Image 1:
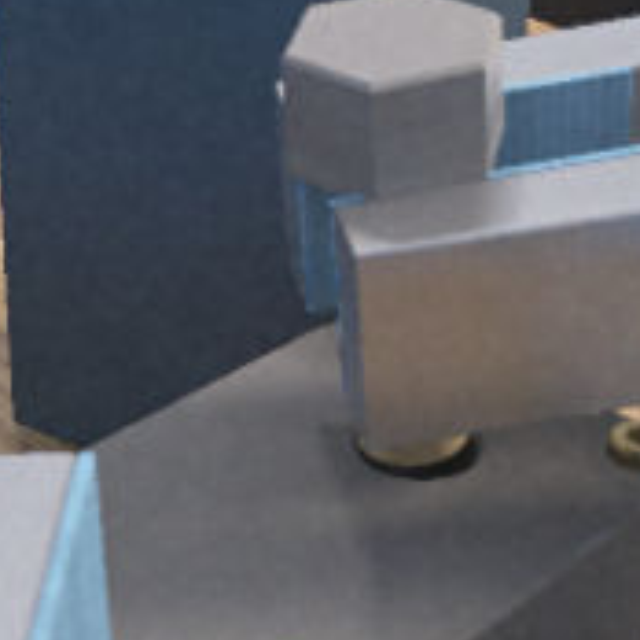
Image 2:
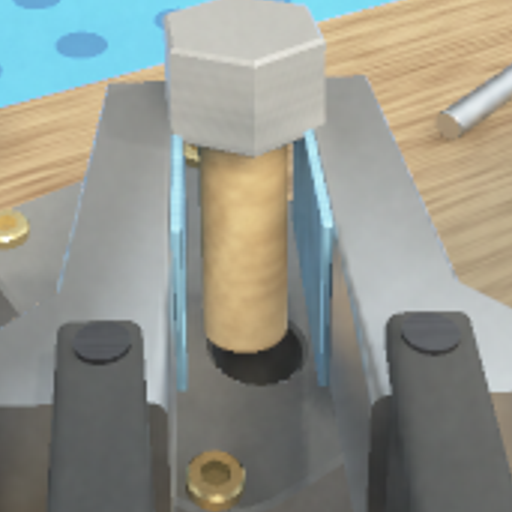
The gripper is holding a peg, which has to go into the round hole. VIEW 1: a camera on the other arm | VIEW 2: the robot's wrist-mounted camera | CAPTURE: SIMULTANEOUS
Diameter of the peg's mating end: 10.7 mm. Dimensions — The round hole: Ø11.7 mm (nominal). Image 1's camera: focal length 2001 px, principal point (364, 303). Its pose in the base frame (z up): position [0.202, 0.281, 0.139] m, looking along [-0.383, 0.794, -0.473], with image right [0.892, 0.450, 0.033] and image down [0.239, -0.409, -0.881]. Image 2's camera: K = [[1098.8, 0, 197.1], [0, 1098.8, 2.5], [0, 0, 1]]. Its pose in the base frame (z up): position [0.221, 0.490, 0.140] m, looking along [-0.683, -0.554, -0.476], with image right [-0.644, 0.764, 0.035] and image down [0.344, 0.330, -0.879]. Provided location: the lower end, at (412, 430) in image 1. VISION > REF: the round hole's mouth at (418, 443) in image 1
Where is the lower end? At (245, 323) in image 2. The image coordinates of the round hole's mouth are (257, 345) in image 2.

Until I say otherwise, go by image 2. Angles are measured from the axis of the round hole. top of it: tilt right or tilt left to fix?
right
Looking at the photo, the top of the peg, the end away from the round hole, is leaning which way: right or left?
left
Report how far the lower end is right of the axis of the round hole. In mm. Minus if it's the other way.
-1.8
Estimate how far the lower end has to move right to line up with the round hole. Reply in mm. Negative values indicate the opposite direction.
1.8
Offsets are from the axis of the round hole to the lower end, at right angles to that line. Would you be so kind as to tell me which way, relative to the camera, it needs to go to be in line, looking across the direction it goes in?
Toward the camera
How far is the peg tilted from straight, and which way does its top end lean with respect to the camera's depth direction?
6 degrees, top end away from the camera
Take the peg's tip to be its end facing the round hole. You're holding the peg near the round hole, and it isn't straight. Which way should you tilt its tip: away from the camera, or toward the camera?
away
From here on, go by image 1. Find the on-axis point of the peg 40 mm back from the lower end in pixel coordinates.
(393, 49)
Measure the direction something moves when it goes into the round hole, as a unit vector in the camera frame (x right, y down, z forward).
[-0.03, 0.88, 0.47]
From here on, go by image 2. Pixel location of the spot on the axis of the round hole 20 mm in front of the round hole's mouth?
(267, 222)
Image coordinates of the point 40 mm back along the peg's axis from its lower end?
(241, 37)
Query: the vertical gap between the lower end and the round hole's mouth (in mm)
2.6 mm
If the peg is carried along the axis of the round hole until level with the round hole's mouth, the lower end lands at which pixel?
(244, 338)
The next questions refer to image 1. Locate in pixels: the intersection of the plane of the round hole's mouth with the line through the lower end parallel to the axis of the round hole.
(410, 453)
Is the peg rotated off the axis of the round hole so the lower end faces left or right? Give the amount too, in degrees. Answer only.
right, 5°
